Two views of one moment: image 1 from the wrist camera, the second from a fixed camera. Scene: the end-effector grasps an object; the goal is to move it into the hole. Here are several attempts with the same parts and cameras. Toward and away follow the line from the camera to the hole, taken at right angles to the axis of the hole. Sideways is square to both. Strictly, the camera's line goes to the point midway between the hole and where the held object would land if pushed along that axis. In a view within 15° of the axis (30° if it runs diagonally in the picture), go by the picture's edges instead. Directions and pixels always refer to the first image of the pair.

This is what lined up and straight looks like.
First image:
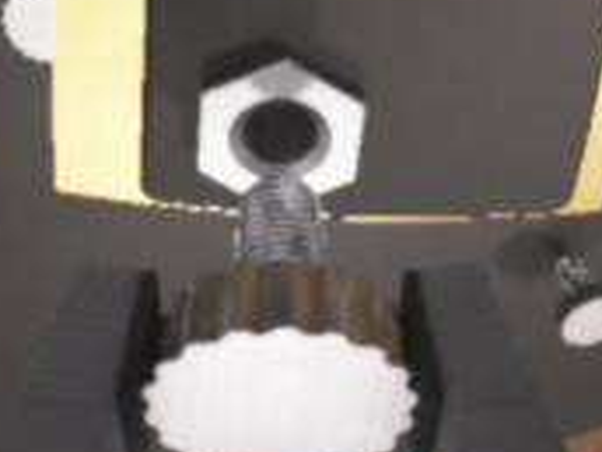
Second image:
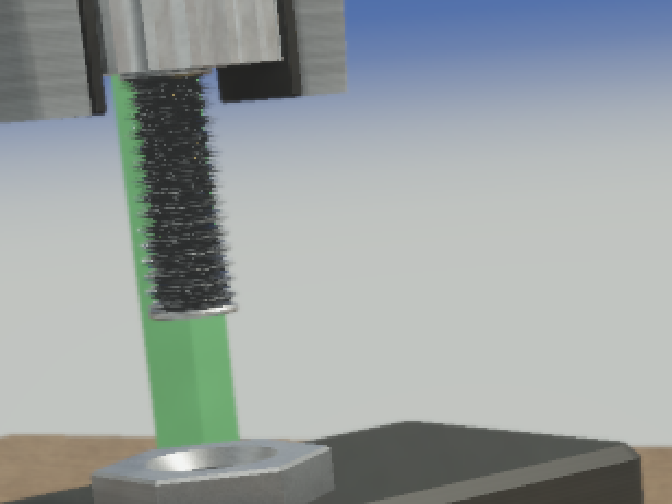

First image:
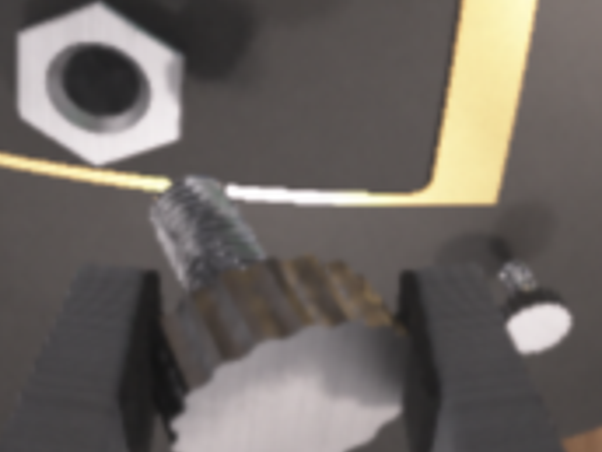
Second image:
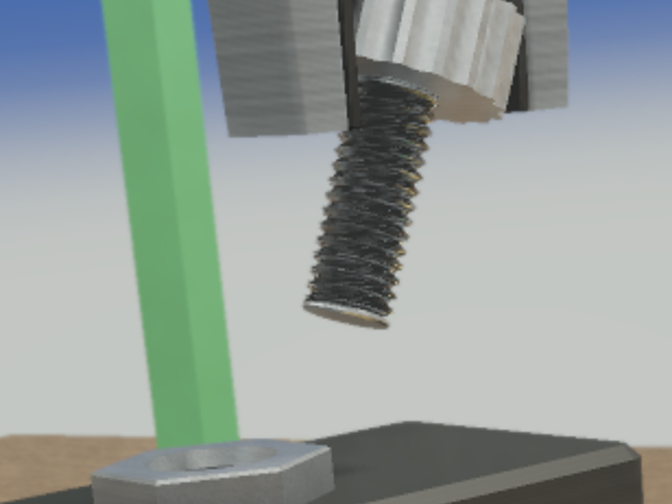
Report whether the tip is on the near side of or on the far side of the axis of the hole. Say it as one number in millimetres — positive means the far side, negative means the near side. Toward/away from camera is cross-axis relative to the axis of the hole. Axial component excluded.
4.8

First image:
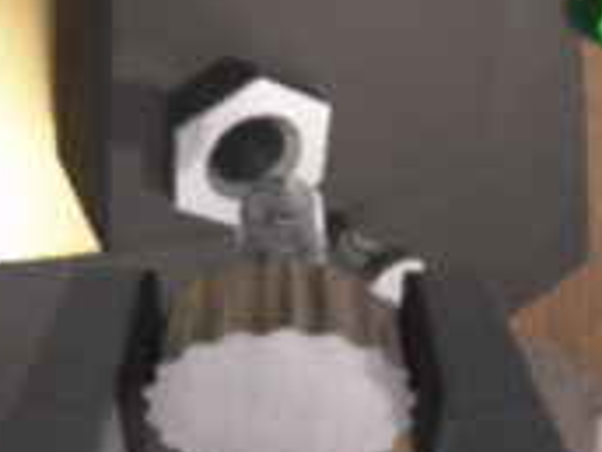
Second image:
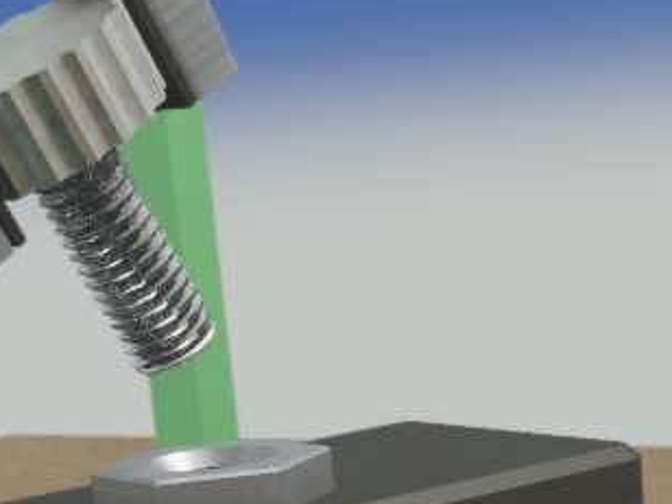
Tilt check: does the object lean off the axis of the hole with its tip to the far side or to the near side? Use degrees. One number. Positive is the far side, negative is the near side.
15.1
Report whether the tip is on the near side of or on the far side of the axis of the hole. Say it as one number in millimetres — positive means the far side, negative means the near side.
-1.8
